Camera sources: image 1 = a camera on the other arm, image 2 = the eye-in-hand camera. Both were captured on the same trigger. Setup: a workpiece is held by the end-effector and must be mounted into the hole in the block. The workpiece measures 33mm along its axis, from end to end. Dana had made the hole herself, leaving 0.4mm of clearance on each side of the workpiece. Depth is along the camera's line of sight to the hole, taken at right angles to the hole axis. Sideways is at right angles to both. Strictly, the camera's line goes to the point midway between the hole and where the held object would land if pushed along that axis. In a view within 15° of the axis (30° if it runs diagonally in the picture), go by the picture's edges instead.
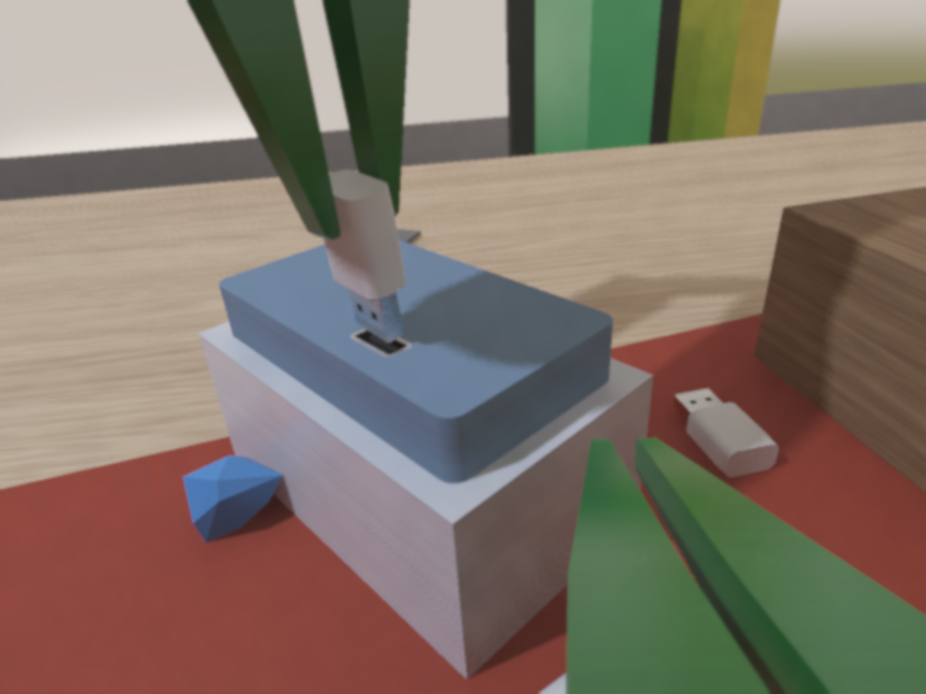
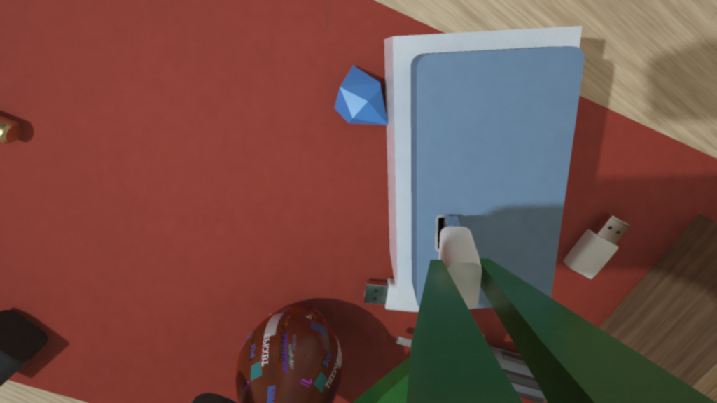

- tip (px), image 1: (380, 329)
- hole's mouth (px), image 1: (380, 340)
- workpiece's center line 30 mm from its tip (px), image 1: (352, 200)
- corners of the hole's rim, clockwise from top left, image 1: (353, 336), (372, 327), (408, 345), (389, 355)
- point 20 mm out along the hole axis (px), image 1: (368, 254)
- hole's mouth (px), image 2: (444, 233)
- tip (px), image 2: (450, 230)
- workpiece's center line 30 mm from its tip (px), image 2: (461, 279)
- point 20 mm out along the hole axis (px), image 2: (458, 260)
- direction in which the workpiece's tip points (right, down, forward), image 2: [0.10, -0.40, 0.91]
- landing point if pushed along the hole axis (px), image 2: (449, 228)
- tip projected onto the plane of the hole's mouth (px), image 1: (381, 336)

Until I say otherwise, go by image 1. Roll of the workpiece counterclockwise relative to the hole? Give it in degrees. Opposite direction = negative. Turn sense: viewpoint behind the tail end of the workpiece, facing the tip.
-1.5

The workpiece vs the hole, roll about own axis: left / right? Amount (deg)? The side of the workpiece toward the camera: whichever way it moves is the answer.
left, 1.5°

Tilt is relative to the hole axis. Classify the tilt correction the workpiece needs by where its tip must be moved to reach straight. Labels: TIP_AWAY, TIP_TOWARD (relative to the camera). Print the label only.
TIP_TOWARD

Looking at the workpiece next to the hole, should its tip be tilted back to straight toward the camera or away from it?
Its tip should be tilted back toward the camera.

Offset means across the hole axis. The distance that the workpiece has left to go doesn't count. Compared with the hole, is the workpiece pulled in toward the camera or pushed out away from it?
Pushed out

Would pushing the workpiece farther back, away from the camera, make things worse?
Yes

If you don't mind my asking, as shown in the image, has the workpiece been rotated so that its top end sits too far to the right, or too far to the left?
Its top end sits 3.6° too far to the left.

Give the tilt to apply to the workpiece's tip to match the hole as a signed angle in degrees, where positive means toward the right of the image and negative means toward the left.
-3.6°

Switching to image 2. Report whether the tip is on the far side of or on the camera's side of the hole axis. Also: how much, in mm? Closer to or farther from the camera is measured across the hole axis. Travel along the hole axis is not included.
camera's side, 1 mm

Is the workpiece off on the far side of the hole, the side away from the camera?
No
